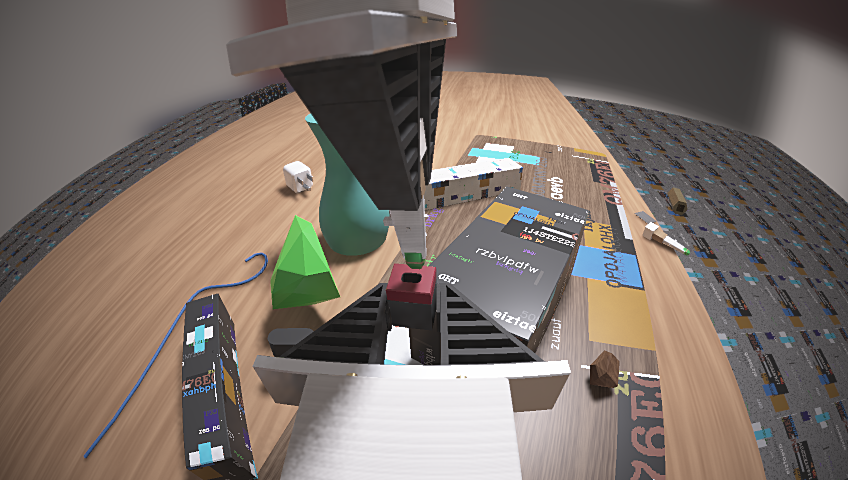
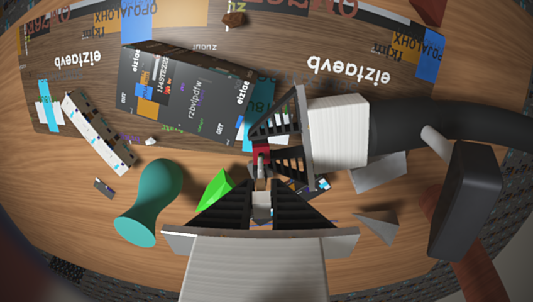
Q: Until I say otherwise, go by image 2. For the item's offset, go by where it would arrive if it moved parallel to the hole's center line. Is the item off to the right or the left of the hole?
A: It's off to the left.

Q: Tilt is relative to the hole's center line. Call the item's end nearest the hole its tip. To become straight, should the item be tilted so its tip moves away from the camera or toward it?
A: It should be tilted so its tip moves away from the camera.

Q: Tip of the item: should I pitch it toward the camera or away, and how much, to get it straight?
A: Away, 5°

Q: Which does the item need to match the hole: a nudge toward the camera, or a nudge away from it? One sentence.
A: It needs a nudge away from the camera.

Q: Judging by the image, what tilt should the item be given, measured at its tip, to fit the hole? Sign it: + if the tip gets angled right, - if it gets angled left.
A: -4°

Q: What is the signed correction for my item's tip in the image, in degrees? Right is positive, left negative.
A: -4°
